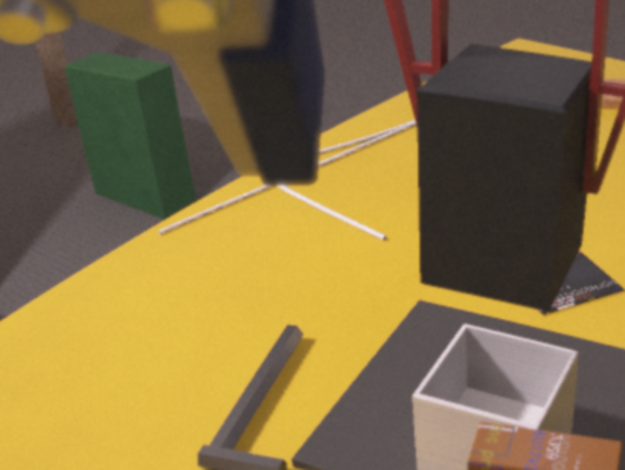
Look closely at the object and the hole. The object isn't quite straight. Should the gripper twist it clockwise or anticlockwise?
clockwise
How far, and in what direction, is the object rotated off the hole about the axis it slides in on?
3 degrees counterclockwise
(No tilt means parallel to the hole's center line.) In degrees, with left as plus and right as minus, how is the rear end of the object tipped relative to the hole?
-2°
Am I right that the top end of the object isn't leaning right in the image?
No
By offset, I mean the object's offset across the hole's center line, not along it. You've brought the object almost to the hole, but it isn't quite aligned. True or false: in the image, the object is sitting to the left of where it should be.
False
